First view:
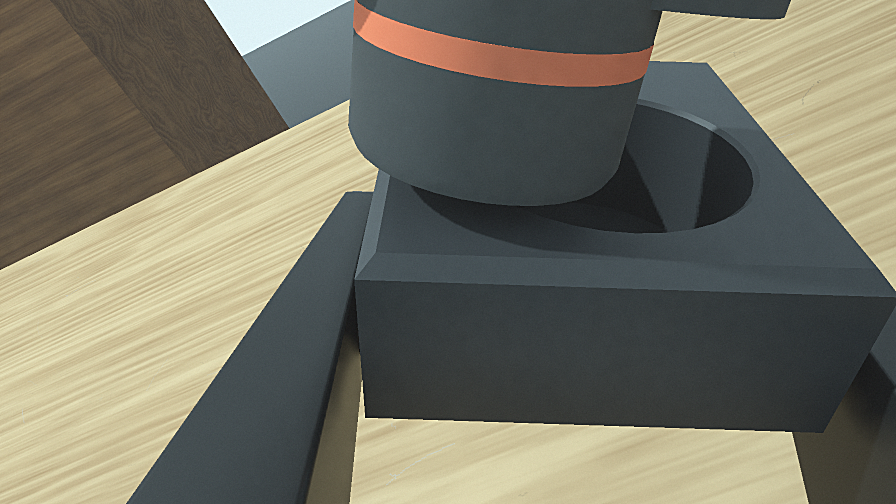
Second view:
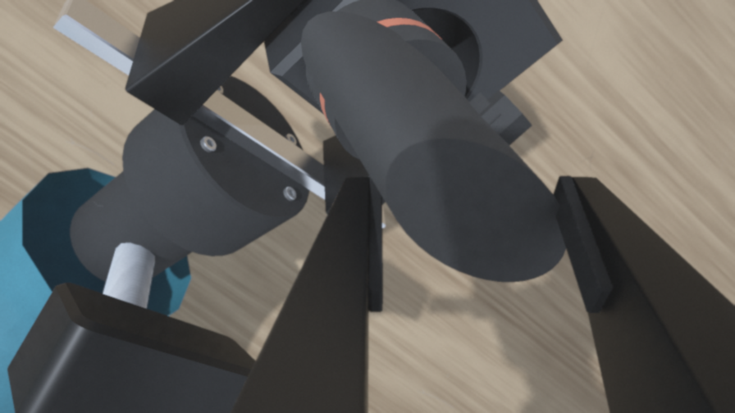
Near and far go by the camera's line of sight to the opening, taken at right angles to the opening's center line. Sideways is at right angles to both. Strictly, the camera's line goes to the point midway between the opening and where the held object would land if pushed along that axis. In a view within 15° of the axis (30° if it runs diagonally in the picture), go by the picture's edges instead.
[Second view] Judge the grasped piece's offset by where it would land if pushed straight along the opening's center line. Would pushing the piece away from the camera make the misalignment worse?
No

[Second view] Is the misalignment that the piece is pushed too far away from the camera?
No

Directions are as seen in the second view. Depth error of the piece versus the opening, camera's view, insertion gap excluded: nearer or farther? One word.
nearer

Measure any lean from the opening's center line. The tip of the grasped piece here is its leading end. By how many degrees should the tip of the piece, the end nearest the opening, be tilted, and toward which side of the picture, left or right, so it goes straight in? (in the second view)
8° to the right

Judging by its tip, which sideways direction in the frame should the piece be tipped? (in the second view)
Right

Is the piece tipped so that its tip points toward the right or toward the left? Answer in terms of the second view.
Its tip points toward the left.

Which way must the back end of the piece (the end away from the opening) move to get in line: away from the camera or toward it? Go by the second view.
Toward it

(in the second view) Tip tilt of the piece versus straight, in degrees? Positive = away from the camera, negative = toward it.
-4°

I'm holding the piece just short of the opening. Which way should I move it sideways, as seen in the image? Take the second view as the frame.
Right.

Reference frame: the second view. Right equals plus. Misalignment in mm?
-9 mm
